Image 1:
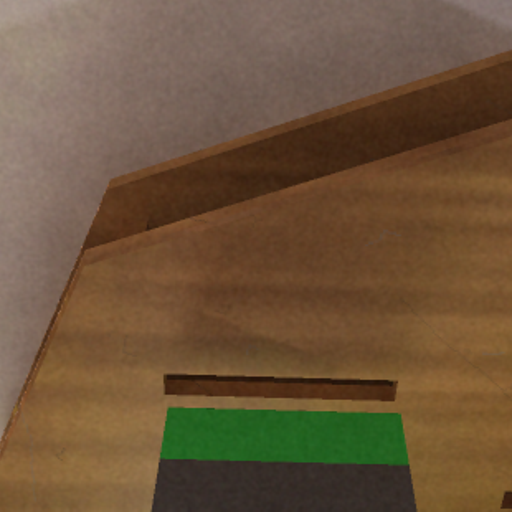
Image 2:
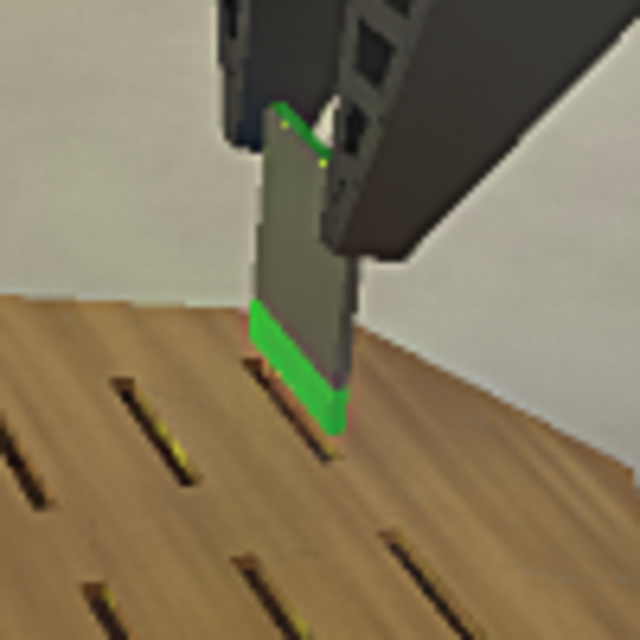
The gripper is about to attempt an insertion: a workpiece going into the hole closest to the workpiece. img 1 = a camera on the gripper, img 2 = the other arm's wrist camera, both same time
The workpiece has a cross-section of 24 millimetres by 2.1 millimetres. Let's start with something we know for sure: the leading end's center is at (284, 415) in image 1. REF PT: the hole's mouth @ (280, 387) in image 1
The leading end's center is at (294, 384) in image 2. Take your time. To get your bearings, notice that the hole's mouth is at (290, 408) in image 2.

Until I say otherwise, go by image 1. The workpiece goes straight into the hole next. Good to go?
Yes. It's lined up and straight, so push it straight in.
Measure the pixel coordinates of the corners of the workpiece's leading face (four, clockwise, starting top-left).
(168, 405), (400, 412), (398, 425), (168, 419)
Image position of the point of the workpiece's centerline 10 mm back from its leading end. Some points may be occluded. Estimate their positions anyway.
(284, 504)
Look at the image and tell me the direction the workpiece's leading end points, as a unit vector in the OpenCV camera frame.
[0.00, -0.48, 0.88]
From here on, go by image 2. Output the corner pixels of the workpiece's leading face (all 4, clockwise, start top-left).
(248, 337), (263, 335), (343, 433), (327, 436)
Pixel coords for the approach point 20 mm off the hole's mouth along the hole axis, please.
(304, 264)
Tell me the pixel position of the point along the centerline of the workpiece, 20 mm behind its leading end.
(308, 238)
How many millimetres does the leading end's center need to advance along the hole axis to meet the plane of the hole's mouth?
3.7 mm
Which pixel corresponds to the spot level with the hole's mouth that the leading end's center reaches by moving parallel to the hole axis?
(291, 409)
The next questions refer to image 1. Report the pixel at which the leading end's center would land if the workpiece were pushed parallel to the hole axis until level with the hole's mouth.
(284, 388)
